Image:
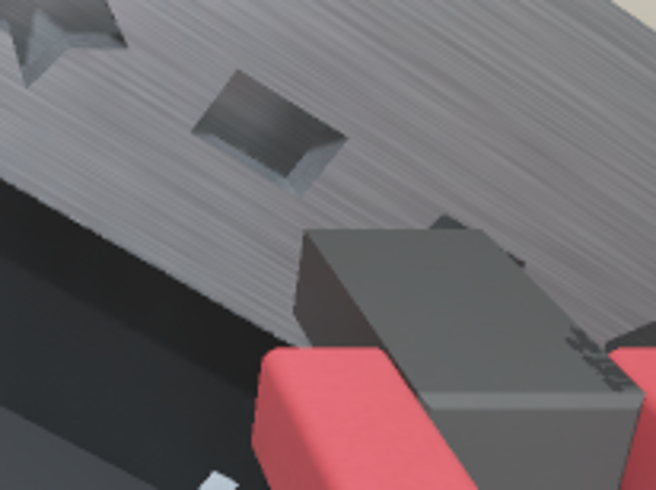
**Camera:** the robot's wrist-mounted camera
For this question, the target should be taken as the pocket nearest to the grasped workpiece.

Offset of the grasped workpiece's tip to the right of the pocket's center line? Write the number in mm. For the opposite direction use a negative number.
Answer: 0.5
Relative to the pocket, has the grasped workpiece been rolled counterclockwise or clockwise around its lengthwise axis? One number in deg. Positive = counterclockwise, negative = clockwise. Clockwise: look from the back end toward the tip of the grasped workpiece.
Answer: 31.4
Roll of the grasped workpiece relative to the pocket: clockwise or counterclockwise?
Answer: Counterclockwise
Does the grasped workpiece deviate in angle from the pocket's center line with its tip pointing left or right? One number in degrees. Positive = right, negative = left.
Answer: 0.0
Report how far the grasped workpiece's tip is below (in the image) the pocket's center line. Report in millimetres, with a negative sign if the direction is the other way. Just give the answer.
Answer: -0.9
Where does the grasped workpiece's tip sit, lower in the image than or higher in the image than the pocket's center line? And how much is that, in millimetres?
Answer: 0.9 mm higher
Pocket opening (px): (269, 135)
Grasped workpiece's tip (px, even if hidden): (382, 267)
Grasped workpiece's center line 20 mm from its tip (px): (469, 379)
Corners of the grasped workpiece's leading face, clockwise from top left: (309, 232), (468, 232), (455, 302), (299, 302)
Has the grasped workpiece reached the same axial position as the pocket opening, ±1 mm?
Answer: No
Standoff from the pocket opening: 38.1 mm
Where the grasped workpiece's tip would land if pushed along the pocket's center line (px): (274, 128)
